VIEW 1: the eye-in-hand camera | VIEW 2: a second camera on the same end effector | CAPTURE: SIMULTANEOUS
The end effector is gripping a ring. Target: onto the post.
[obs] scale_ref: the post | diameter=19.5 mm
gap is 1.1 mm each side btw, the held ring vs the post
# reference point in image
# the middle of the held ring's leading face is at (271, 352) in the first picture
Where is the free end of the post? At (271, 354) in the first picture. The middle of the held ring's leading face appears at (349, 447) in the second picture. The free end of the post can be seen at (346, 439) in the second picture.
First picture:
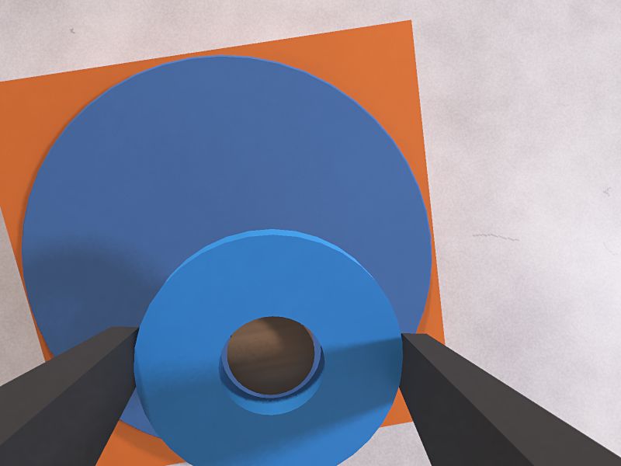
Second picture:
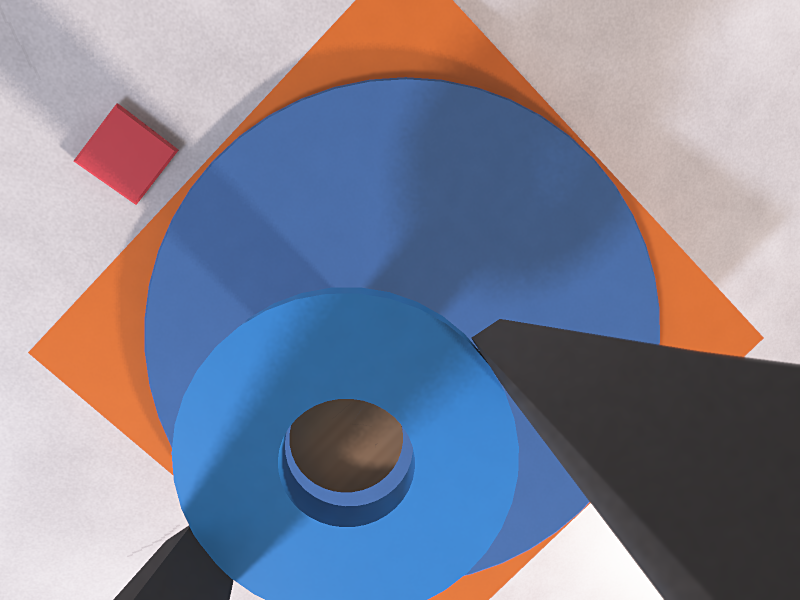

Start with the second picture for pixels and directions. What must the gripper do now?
Move the ring 0.9 mm to the near side. Then push it straight on.
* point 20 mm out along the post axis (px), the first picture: (269, 402)
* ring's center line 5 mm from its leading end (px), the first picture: (272, 362)
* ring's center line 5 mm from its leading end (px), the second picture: (347, 459)
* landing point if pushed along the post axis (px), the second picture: (349, 444)
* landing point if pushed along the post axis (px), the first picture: (271, 350)
